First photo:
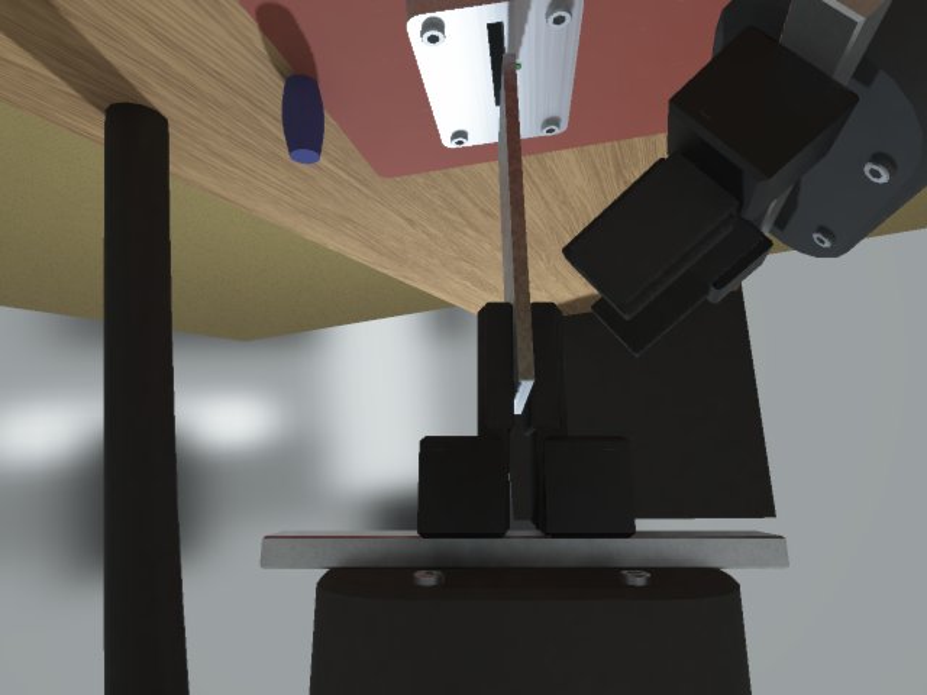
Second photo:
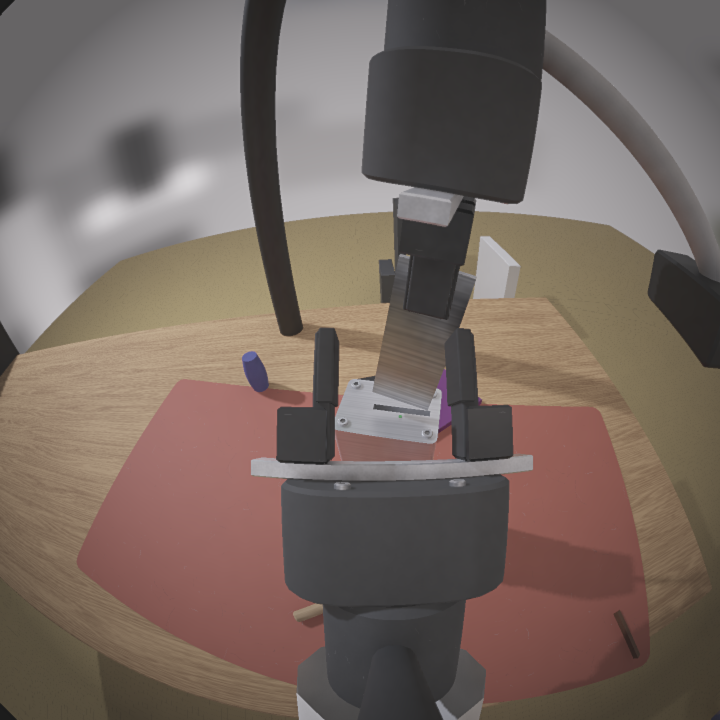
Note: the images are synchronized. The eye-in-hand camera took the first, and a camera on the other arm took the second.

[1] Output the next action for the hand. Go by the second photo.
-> Swing the held slat's tail end 11° left, pivoting on its leading end. Twist it 6° counterclockwise, as seen from its tail end. Move the held slat 0.7 mm right and 0.7 mm to the far side. Then slide it straight in.
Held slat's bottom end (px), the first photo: (505, 105)
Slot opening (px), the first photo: (498, 68)
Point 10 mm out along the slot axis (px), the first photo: (502, 105)
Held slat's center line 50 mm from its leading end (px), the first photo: (514, 283)
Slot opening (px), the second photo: (401, 410)
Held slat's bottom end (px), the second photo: (400, 399)
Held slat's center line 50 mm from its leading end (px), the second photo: (422, 322)
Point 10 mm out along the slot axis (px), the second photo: (401, 398)
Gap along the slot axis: 9.7 mm
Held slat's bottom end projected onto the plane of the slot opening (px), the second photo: (400, 411)
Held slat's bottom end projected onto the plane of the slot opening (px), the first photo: (502, 70)

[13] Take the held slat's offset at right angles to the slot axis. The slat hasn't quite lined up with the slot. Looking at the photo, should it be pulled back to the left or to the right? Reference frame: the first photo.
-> It should be pulled back to the left.

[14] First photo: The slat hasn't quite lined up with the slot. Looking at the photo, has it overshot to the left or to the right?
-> It has overshot to the right.

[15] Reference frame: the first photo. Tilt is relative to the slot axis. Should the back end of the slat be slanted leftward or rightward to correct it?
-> It should be slanted rightward.

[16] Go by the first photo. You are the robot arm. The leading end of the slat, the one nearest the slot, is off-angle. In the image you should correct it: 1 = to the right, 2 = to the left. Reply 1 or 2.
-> 2
